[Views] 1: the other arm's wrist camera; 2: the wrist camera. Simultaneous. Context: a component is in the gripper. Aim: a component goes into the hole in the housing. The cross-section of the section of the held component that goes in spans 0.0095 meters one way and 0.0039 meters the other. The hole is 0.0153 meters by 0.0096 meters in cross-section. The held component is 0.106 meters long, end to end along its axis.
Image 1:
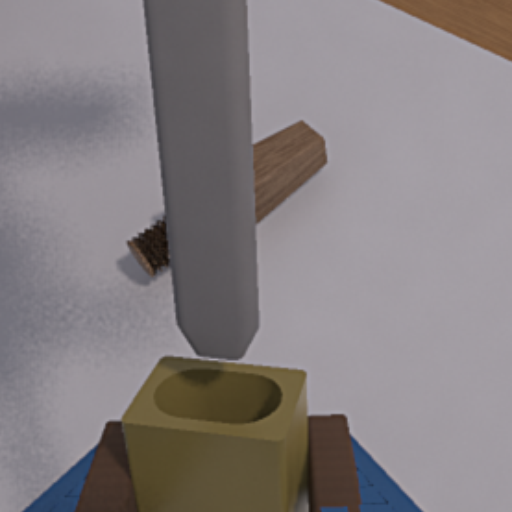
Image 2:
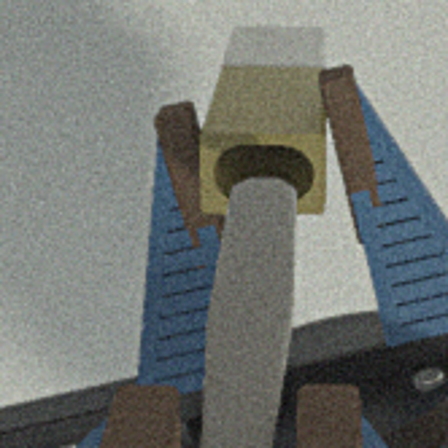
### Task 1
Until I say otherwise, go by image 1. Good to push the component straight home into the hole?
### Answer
Yes. It's lined up and straight, so push it straight in.

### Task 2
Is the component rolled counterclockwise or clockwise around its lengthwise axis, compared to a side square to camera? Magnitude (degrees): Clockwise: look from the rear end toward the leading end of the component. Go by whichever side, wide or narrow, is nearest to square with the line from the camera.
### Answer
20° clockwise
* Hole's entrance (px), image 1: x=218, y=394
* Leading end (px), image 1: x=220, y=353
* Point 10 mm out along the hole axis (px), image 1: x=211, y=323
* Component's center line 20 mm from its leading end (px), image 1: x=208, y=190
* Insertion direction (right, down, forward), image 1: [-0.01, 0.88, 0.48]
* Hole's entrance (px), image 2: x=263, y=174
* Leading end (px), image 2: x=264, y=185
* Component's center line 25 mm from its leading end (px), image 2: x=256, y=260
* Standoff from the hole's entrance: 5.6 mm
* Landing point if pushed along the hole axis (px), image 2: x=266, y=171
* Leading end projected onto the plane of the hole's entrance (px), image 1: x=223, y=392

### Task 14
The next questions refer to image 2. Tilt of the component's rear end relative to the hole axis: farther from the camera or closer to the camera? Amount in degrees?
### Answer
0°
